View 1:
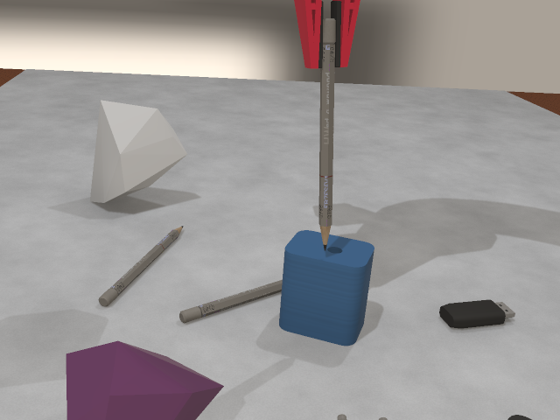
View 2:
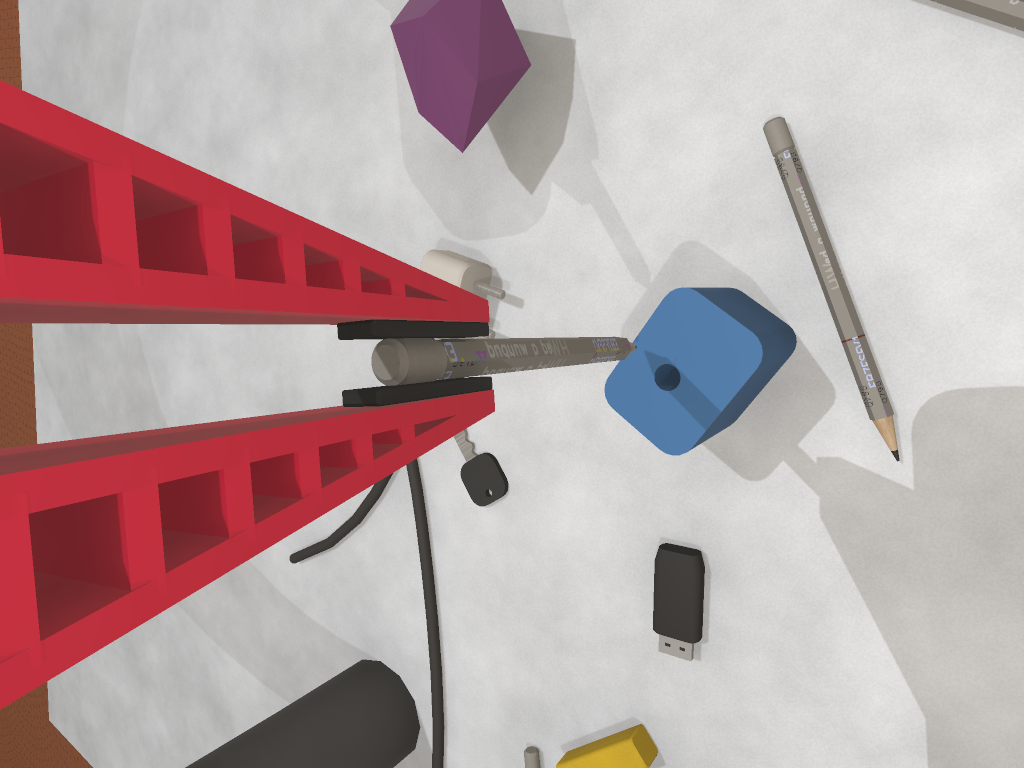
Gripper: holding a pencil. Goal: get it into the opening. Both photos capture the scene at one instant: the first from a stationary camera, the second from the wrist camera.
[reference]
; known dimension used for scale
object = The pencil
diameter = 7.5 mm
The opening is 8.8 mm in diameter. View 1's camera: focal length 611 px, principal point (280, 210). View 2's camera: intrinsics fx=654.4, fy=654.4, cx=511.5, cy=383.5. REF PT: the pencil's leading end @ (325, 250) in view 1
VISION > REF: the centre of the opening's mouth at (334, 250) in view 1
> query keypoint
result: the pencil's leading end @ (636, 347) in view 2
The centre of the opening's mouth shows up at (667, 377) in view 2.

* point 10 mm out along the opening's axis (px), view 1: (336, 234)
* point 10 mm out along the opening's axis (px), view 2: (655, 381)
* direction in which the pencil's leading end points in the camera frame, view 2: [0.48, -0.07, 0.87]
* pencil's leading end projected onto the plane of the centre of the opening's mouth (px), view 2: (641, 346)
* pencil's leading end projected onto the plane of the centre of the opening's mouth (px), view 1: (324, 258)
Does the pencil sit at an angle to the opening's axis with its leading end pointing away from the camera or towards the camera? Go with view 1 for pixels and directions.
towards
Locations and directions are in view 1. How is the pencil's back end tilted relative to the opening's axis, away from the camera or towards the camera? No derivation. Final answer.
away
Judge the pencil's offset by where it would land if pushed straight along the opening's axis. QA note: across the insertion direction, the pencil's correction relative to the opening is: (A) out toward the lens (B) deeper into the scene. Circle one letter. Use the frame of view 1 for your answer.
B
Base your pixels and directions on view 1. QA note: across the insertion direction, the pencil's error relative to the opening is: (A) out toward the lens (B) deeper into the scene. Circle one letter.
A
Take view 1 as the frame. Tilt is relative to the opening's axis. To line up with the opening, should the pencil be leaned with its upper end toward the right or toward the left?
Its upper end should be leaned toward the right.
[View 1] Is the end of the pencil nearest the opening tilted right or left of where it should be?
right
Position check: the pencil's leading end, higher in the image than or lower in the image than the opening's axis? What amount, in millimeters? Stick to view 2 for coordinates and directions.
higher, 11.8 mm
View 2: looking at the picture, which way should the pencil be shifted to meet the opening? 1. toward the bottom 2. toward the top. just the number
1
